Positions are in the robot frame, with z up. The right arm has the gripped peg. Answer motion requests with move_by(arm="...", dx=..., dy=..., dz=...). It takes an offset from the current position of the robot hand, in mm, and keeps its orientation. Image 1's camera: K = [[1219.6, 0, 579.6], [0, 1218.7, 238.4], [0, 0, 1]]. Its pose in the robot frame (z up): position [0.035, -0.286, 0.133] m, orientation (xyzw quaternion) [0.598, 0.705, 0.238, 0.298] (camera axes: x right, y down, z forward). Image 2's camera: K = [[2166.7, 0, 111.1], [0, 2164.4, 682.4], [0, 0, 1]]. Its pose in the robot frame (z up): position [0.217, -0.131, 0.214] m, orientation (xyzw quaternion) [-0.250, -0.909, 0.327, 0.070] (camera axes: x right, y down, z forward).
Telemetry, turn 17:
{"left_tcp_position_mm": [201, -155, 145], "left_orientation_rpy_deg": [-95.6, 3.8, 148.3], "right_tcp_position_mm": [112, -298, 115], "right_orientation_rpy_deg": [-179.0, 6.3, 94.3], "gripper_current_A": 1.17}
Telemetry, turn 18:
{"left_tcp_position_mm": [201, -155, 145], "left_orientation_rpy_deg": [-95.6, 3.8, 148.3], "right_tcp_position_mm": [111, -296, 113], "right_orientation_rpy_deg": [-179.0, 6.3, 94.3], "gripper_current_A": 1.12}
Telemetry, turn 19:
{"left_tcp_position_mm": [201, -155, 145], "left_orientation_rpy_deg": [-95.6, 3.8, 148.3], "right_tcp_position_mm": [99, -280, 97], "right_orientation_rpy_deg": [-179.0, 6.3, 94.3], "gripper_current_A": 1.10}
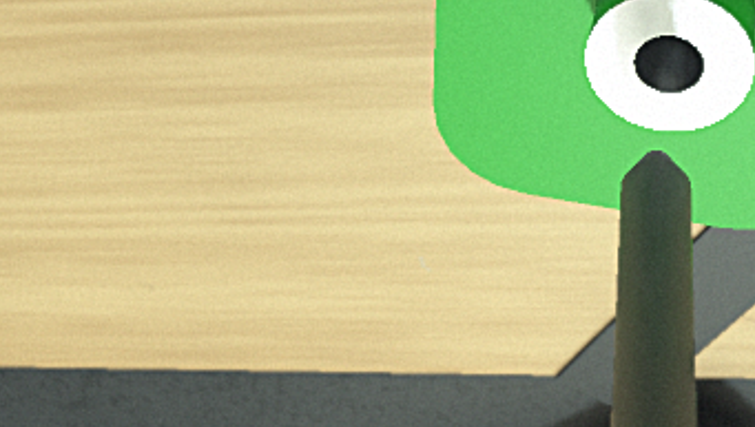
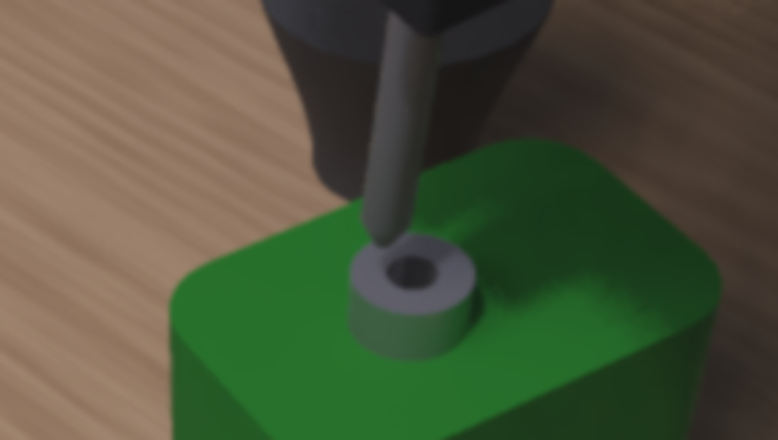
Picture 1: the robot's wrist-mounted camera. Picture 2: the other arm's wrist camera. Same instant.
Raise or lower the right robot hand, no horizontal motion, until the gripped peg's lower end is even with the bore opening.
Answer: move_by(arm="right", dx=0, dy=0, dz=-7)
